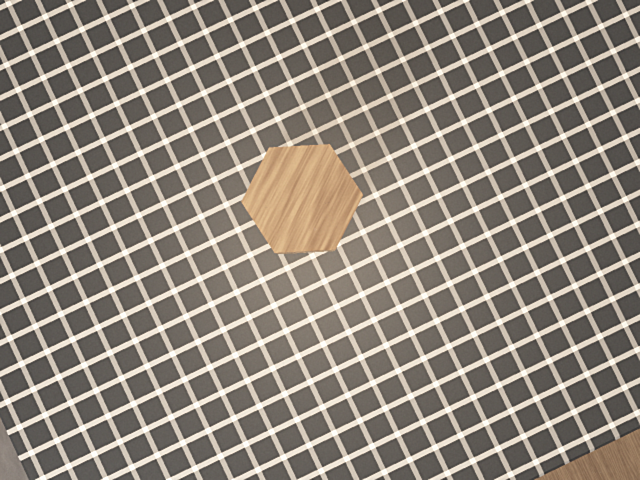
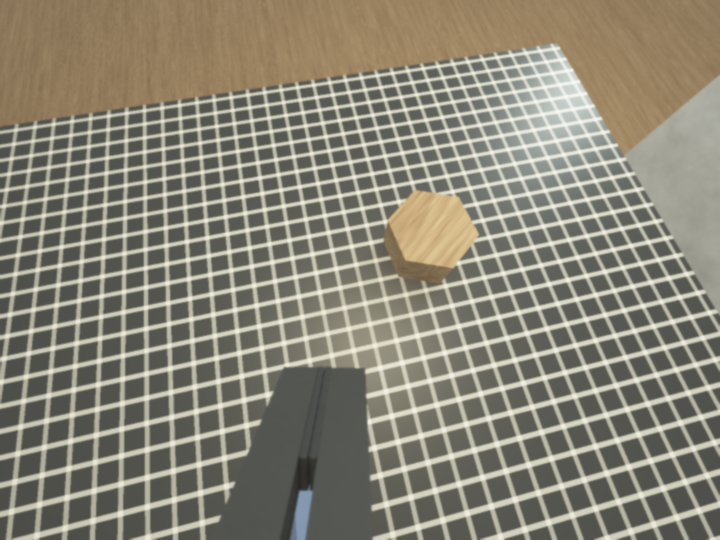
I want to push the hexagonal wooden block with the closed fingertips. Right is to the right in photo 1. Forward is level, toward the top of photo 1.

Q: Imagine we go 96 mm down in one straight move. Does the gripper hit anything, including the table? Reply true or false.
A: false
